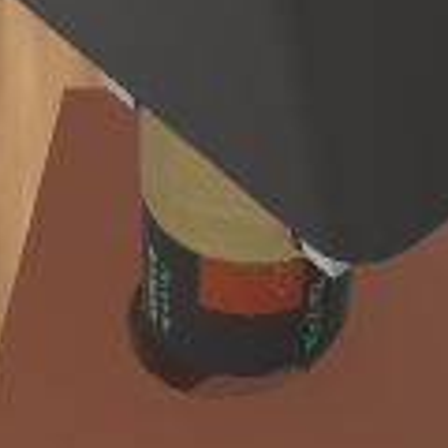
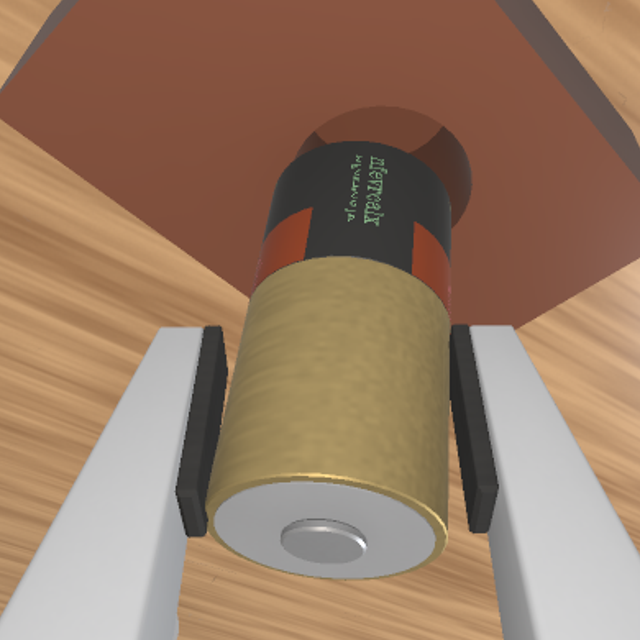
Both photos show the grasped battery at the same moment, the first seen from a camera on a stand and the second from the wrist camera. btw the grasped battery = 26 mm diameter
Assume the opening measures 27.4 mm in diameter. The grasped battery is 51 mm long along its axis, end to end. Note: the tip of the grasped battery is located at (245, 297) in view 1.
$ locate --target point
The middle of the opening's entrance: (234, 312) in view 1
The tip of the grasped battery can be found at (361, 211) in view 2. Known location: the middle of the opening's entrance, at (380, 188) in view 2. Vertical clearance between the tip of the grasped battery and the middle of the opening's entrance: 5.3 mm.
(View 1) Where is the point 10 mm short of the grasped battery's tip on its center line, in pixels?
(248, 245)

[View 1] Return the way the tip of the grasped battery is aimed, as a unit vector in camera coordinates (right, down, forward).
[-0.13, 0.65, 0.75]

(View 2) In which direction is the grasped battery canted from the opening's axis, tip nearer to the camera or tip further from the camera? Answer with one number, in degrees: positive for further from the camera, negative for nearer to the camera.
-6

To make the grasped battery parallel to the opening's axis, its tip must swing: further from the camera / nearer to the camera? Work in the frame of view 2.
Further

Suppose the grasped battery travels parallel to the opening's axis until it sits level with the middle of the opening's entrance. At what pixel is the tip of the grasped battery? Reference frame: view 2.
(361, 189)

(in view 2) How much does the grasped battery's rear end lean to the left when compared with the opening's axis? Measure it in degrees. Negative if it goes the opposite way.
+5

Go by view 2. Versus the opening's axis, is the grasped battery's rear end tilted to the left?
Yes

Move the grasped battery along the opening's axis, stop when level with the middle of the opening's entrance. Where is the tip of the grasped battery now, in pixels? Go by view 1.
(250, 323)

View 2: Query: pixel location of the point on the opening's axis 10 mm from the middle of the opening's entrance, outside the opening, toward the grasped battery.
(382, 229)

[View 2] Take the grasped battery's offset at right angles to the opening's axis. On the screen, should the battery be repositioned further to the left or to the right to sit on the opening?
It should be repositioned further to the right.

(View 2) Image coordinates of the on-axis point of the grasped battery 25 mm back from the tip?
(345, 347)

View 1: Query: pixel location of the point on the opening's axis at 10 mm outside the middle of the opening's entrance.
(225, 262)
